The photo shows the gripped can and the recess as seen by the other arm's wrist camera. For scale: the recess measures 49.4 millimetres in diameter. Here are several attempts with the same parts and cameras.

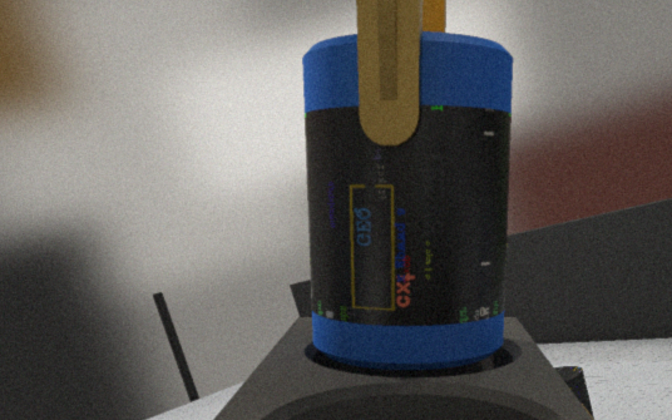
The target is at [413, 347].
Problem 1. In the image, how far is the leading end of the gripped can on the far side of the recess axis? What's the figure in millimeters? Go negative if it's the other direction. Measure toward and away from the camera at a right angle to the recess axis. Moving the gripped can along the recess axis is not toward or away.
0.2

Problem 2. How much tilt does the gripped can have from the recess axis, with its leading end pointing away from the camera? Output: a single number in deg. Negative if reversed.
0

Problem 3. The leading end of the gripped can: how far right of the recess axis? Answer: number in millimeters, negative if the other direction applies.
-1.2

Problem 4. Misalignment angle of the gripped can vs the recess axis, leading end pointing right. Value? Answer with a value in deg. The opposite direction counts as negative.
0

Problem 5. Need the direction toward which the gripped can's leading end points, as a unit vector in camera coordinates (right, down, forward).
[0.00, 0.97, 0.26]

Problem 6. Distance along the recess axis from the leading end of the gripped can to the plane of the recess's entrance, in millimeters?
0.1 mm

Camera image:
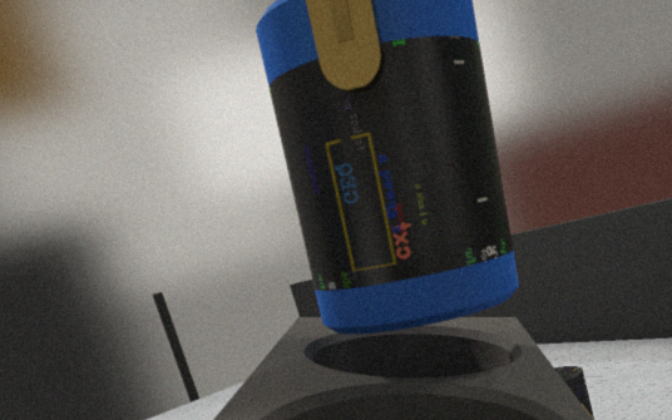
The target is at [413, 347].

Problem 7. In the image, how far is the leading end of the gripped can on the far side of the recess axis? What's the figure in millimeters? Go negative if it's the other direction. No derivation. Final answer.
-5.4

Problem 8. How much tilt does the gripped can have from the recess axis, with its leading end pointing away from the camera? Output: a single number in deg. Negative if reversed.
-2

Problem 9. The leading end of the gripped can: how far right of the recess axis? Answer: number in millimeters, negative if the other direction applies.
2.1

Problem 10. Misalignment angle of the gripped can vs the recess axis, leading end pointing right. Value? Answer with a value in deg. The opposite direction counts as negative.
11

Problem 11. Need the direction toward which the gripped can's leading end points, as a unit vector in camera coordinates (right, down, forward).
[0.19, 0.96, 0.22]

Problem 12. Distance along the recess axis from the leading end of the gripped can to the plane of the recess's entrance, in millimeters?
10.4 mm

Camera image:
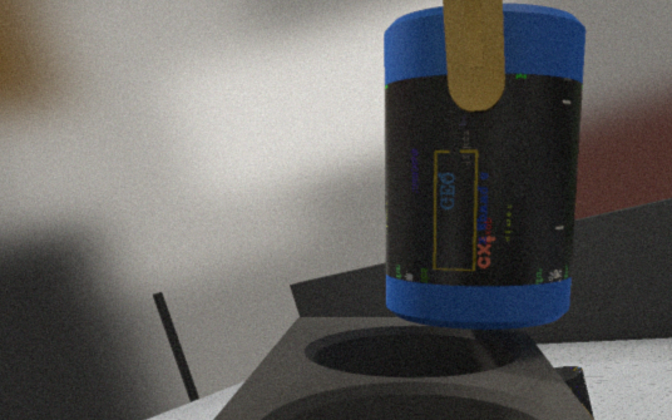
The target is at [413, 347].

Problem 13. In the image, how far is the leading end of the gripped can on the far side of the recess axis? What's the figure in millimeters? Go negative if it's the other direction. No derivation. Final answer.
10.2

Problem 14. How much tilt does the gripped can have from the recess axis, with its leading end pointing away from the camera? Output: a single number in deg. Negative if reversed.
0

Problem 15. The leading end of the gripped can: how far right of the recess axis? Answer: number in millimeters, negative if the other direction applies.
15.9

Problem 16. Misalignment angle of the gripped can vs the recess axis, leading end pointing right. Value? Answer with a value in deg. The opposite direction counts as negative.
0

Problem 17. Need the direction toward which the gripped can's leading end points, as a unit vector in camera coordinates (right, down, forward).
[0.00, 0.97, 0.26]

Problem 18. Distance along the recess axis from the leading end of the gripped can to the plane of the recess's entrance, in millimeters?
7.2 mm

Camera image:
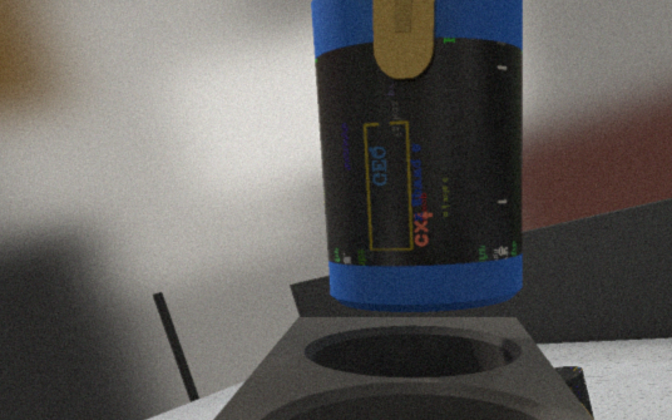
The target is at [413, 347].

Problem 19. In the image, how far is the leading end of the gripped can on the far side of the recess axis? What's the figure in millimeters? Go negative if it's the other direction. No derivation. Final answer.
2.3

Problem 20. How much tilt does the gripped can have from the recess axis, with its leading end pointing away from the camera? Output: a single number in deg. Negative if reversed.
-1

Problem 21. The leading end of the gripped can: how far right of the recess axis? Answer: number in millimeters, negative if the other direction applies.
3.2

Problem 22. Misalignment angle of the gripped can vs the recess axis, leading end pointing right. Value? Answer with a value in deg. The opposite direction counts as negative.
2

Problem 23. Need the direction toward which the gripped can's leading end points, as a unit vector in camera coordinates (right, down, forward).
[0.04, 0.97, 0.25]

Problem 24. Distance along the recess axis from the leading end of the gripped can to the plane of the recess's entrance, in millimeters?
12.4 mm

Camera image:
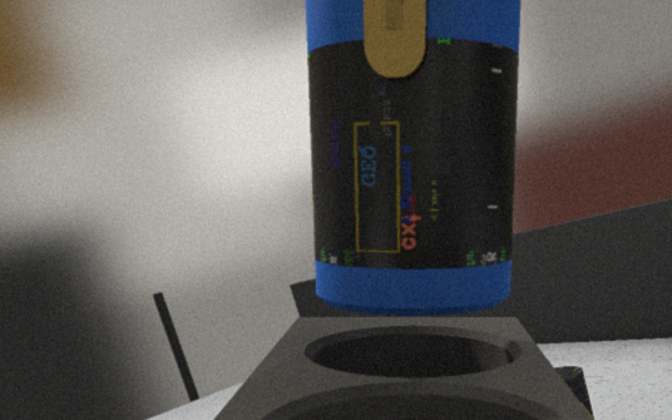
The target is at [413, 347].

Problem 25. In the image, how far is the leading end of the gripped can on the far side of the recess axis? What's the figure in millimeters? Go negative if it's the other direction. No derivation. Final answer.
0.0

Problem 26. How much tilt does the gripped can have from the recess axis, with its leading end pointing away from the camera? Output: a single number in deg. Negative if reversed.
0

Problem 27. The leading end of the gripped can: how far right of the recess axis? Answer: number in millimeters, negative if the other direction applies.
0.0

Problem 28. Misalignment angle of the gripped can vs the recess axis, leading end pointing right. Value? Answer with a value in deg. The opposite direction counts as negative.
0

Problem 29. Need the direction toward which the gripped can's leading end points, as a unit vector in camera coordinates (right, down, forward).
[0.00, 0.97, 0.26]

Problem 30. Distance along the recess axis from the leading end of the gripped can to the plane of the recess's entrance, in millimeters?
12.2 mm

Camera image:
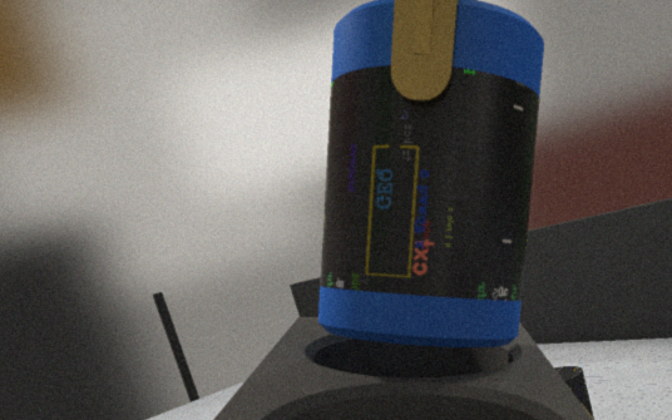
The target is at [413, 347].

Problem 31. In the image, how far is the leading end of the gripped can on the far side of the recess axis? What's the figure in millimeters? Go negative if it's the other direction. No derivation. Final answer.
-7.6

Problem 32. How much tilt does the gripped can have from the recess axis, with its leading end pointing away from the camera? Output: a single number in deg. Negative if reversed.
-8

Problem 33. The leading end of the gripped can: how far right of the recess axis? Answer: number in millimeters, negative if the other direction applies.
1.1

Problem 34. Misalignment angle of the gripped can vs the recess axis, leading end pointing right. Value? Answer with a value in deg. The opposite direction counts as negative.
-4

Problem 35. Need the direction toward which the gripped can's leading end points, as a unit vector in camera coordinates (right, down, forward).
[-0.07, 0.99, 0.13]

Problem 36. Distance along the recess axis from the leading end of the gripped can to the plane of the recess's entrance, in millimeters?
4.7 mm

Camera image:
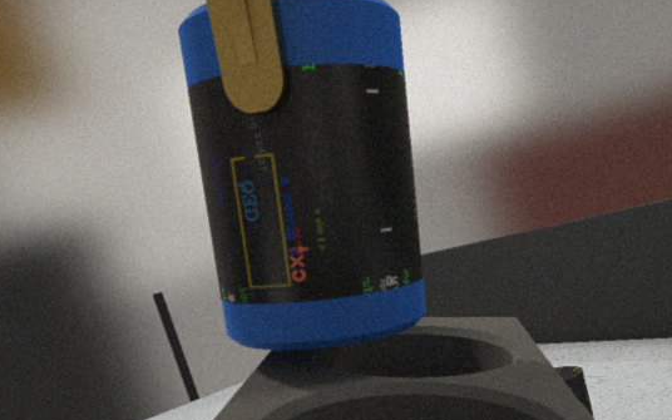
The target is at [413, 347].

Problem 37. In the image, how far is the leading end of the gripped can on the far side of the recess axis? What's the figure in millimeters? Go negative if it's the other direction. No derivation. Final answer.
-4.6

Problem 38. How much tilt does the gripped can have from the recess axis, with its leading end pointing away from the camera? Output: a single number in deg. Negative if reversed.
-1

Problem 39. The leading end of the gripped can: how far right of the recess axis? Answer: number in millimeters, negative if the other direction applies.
-20.3

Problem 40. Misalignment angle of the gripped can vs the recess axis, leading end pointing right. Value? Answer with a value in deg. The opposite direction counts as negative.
5

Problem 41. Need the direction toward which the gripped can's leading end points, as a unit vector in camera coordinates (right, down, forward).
[0.09, 0.97, 0.24]

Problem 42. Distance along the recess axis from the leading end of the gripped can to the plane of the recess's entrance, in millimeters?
6.2 mm

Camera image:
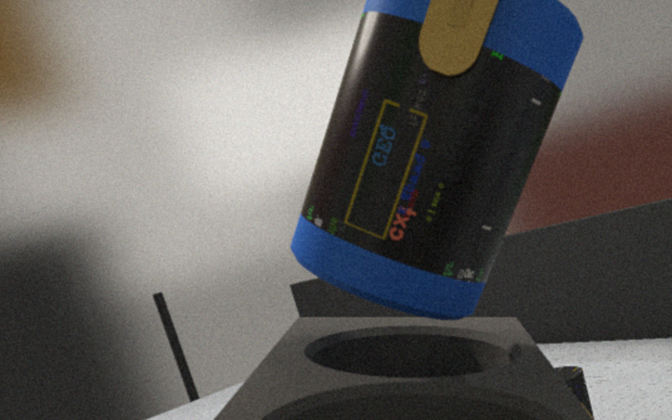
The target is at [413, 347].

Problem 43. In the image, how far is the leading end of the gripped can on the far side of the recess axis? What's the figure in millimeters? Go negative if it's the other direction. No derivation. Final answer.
0.7

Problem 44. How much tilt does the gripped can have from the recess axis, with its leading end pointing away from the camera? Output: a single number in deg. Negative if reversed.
3

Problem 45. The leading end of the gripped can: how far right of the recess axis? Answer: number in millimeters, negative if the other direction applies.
-7.7

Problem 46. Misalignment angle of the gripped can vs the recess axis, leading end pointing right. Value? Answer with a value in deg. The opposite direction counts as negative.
-20

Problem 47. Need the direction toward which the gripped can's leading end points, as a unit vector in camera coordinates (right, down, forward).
[-0.34, 0.90, 0.28]

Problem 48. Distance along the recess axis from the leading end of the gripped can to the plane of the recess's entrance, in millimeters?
15.6 mm
